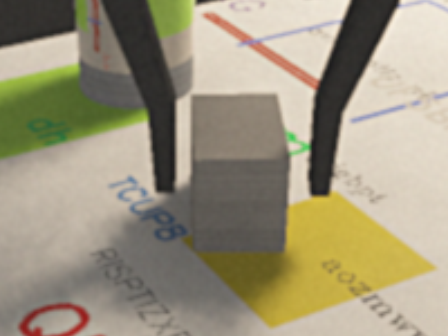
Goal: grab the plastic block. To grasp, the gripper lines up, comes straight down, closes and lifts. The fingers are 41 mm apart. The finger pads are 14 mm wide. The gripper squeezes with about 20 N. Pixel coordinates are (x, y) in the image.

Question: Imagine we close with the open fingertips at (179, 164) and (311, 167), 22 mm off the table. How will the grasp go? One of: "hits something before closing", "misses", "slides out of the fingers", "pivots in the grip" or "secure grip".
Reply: secure grip
